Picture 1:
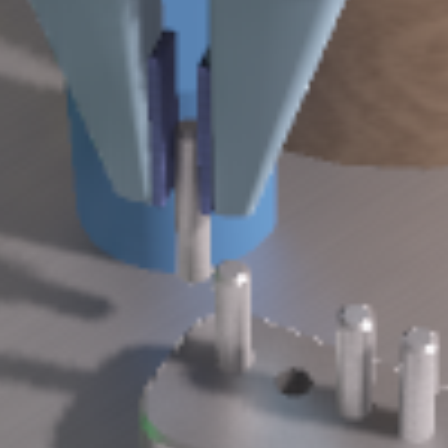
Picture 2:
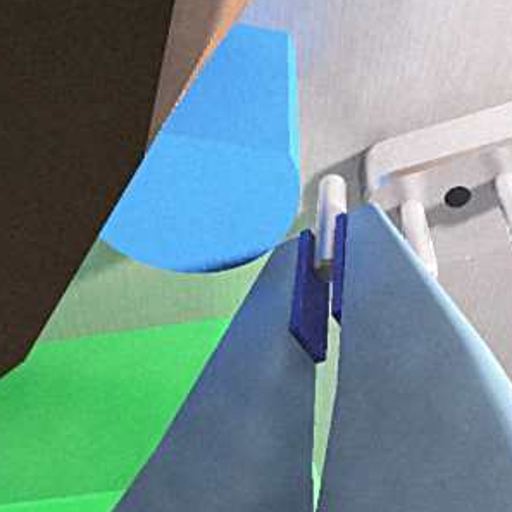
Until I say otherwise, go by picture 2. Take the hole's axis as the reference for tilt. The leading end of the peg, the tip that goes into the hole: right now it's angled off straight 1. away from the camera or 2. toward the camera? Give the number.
1
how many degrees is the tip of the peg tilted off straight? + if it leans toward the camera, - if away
-6°
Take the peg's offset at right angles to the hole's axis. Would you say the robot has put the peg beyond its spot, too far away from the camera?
No
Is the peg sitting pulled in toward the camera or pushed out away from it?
Pulled in toward the camera, 9.9 mm.
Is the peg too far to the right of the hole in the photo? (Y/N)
N
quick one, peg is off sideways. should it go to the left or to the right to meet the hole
to the right
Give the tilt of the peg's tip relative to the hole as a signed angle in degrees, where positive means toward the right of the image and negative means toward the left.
+3°
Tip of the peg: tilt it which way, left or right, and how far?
3° to the left
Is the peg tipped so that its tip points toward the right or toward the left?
Its tip points toward the right.
